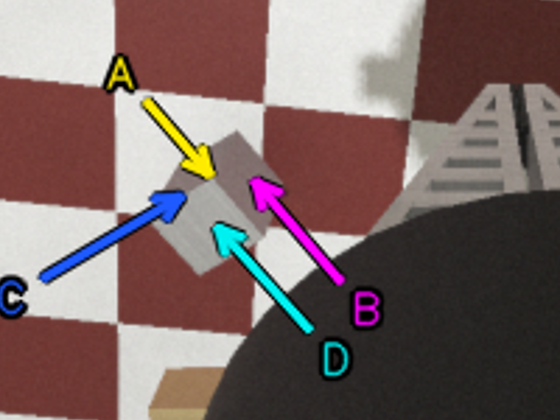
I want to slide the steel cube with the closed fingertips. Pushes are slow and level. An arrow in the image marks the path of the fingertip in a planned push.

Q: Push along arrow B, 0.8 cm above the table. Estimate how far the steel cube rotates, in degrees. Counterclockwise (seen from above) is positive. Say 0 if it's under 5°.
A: 51
